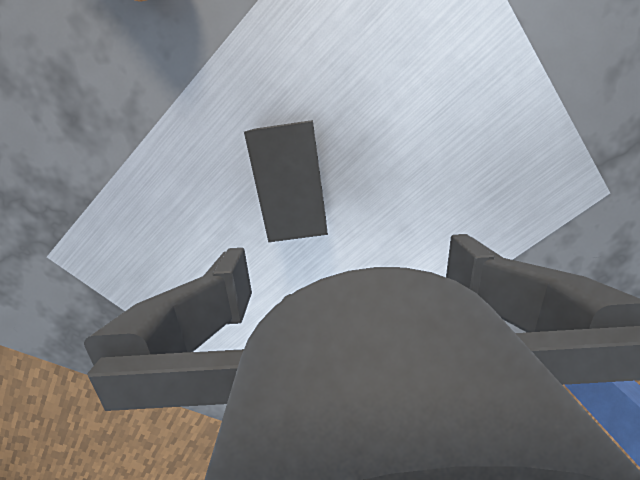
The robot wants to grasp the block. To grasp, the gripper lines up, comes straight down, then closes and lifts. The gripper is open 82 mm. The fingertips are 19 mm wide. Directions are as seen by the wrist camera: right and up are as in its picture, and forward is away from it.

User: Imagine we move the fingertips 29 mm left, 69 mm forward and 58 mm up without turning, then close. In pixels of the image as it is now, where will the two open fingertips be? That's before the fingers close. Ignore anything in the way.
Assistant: [229, 169] and [356, 161]

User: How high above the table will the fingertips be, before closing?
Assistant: 8 mm

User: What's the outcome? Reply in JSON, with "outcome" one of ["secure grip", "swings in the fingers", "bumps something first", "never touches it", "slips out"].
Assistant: {"outcome": "secure grip"}
